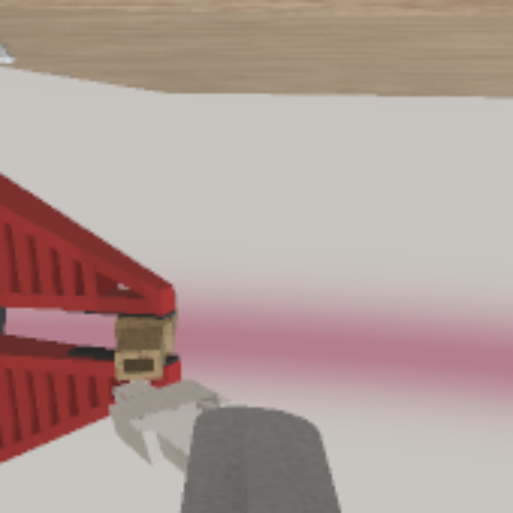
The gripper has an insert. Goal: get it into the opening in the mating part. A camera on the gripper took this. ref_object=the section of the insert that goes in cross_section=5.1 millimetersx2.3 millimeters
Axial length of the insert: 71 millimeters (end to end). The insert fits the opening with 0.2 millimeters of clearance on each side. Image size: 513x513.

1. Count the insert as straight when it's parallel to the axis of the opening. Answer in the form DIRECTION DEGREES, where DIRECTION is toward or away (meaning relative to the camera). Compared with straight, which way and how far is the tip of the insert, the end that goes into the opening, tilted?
away 12.9

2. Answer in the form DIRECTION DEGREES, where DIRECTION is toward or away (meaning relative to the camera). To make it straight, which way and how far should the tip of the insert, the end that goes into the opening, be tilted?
toward 12.9

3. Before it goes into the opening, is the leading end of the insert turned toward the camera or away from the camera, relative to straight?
away

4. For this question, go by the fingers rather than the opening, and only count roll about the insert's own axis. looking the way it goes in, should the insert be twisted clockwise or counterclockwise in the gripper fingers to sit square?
clockwise

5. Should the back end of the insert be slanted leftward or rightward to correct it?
It should be slanted leftward.

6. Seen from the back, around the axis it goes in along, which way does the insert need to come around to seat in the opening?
Clockwise

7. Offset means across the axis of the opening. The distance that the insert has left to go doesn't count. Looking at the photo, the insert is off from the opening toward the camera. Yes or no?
Yes
